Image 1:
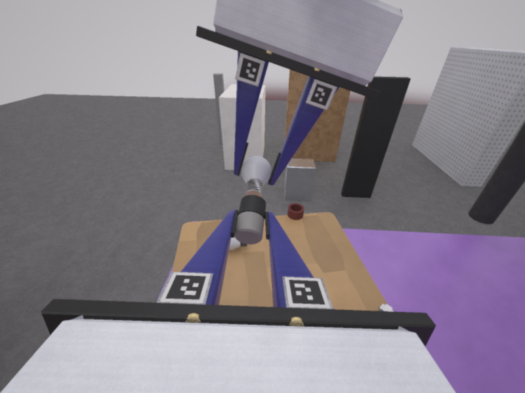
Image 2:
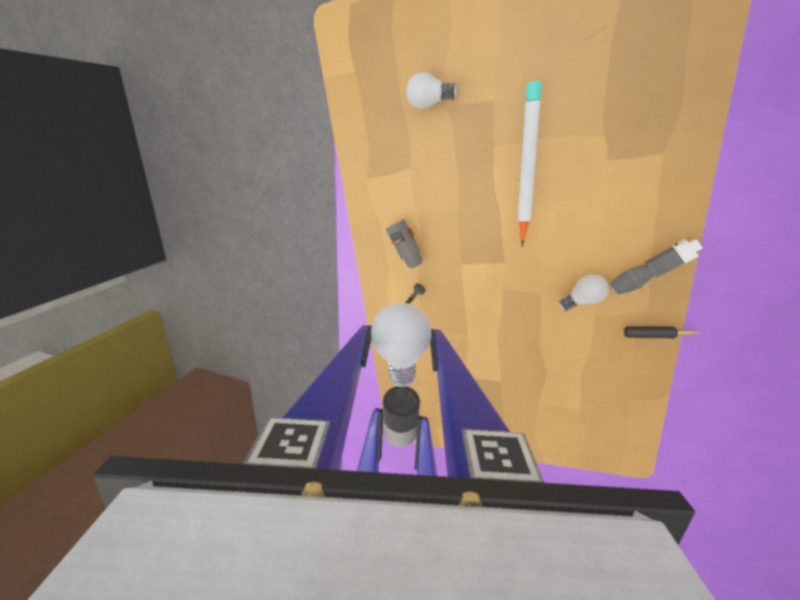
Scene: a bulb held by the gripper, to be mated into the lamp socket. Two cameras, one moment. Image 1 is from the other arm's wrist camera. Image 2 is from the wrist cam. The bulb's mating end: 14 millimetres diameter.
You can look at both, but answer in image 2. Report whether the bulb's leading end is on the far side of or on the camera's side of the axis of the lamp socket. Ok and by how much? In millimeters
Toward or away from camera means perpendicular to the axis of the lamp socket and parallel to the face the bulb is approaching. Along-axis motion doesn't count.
6 mm to the far side
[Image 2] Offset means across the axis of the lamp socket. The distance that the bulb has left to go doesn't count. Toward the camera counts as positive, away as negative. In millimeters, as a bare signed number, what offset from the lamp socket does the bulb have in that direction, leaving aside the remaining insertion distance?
-6
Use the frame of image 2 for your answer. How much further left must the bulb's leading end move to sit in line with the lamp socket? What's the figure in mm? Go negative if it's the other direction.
0
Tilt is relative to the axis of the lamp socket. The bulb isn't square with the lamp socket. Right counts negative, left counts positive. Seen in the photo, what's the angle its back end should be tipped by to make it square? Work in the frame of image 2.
-2°
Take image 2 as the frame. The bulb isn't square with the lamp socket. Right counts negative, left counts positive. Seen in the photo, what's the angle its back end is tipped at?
2°
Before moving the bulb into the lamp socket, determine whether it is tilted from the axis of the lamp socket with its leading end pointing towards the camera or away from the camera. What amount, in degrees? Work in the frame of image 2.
2 degrees towards
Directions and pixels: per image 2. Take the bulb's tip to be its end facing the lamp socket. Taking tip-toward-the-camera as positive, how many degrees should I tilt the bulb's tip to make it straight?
-2 degrees
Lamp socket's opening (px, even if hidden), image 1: (253,202)
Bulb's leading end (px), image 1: (253,195)
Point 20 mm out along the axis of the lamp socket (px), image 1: (256,184)
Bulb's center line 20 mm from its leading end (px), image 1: (255,179)
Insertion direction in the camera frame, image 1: [-0.10, 0.75, -0.65]
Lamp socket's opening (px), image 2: (401,400)
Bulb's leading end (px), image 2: (402,376)
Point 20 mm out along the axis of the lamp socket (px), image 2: (402,376)
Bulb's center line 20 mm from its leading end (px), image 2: (401,349)
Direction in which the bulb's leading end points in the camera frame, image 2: [0.02, 0.79, 0.62]
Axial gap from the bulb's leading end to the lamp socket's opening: 12 mm
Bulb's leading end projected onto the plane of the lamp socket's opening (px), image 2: (401,390)
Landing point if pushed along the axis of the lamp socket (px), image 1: (251,207)
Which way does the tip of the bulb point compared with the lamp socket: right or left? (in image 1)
Right
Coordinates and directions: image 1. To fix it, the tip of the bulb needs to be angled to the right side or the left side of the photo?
It needs to be angled to the left side.
